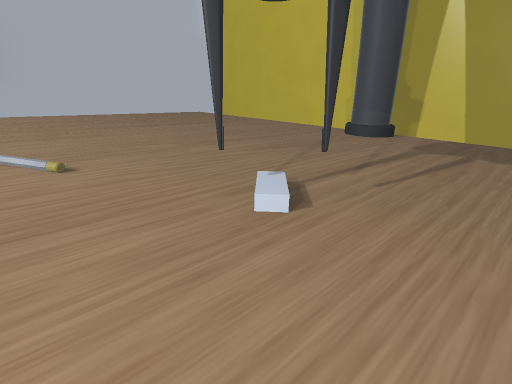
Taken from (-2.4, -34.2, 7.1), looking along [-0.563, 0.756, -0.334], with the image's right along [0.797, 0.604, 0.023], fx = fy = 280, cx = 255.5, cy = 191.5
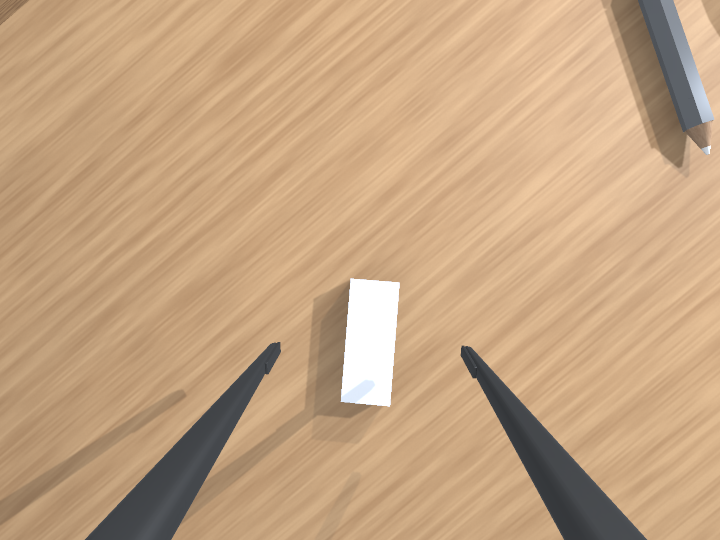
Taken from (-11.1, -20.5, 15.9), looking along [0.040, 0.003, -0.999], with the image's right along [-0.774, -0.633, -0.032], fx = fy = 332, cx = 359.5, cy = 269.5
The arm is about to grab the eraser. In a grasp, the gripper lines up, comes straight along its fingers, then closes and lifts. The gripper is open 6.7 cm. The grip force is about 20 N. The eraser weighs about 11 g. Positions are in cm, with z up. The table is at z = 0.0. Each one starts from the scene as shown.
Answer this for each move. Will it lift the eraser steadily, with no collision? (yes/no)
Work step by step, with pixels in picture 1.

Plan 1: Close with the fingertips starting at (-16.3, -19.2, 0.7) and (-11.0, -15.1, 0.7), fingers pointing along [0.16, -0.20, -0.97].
Open fingertips: (228, 180) and (315, 182)
Their height above the table: 0.7 cm
Way in: clear.
The fingers overlap it by 0.5 cm from their tips.
Width at the pads: 2.1 cm
Once gripped, the pads press on it head-on.
Weight: about 11 g
Center of mass: (271, 189)
The pads can hold that.
Answer: yes

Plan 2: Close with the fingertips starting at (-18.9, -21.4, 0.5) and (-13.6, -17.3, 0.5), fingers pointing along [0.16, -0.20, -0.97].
Open fingertips: (182, 183) and (270, 184)
Their height above the table: 0.5 cm
Way in: a finger hits the eraser at (271, 176).
Answer: no

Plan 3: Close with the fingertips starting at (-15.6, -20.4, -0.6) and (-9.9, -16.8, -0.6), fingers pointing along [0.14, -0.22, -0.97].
Open fingertips: (224, 203) and (317, 208)
Their height above the table: -0.6 cm
Way in: a finger hits the table at (224, 194).
Answer: no

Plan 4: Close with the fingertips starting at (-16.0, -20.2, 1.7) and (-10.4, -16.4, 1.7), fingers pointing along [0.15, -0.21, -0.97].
Open fingertips: (221, 171) and (315, 174)
Their height above the table: 1.7 cm
Way in: clear.
Between the pads: nothing. They close 0.5 cm short of it.
Answer: no

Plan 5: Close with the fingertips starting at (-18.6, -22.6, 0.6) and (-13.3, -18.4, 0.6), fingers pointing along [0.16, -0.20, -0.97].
Open fingertips: (172, 186) and (265, 187)
Their height above the table: 0.6 cm
Way in: a finger hits the eraser at (266, 179).
Answer: no

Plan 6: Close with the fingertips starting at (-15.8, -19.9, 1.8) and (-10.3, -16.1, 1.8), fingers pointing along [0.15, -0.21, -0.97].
Open fingertips: (226, 170) and (320, 173)
Their height above the table: 1.8 cm
Way in: clear.
Between the pads: nothing. They close 0.6 cm short of it.
Answer: no
